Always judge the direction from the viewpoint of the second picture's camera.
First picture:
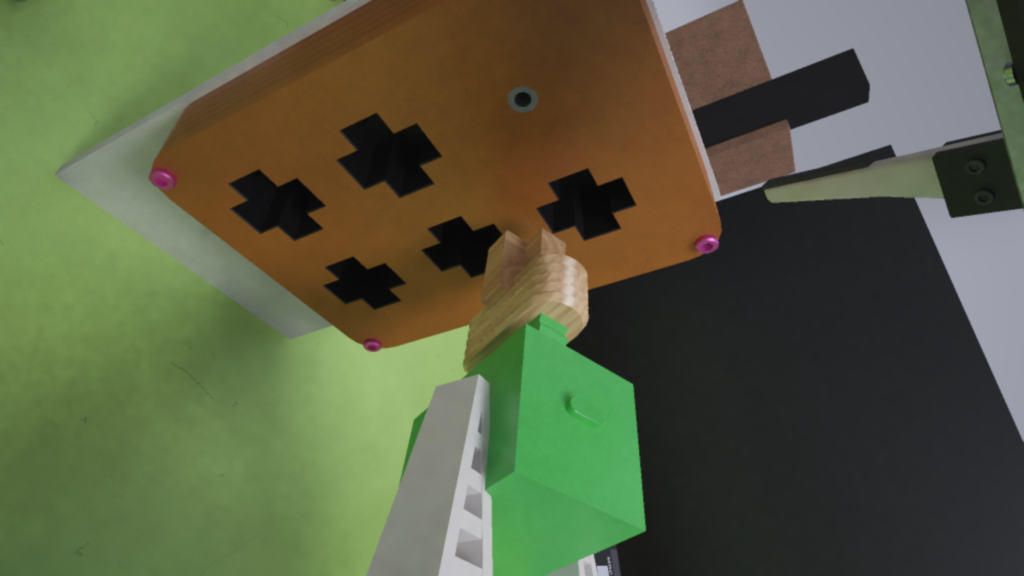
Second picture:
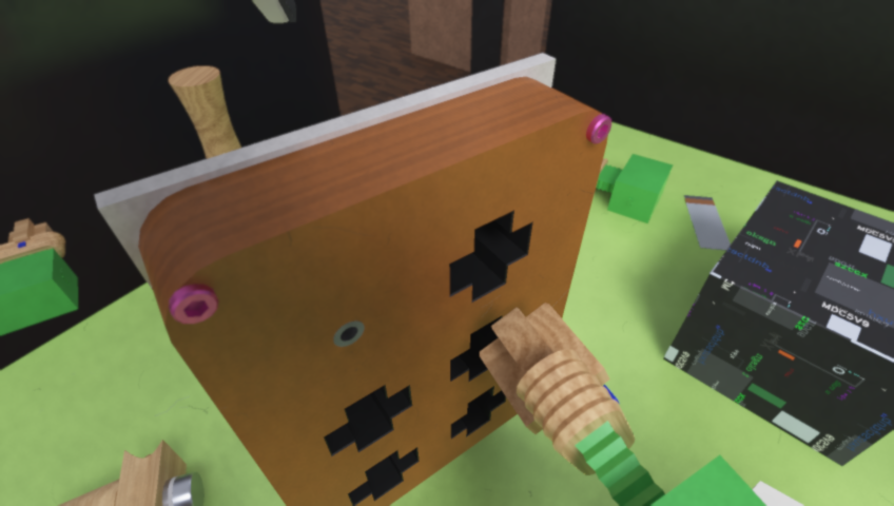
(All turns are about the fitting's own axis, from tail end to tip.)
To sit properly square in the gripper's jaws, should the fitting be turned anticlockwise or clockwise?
Clockwise

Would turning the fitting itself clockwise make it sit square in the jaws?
Yes
